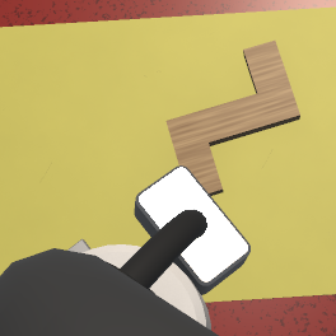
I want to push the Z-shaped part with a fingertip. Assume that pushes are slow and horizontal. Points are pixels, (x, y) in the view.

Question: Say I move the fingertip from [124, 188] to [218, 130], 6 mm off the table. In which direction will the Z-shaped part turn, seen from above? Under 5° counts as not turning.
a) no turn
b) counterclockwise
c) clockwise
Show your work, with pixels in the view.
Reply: In the view, it goes mostly right.
The center of mass is at [233, 120].
The push's line passes through the center of mass.
Pushing right, through the center of mass, slides it with almost no turn.
Answer: a
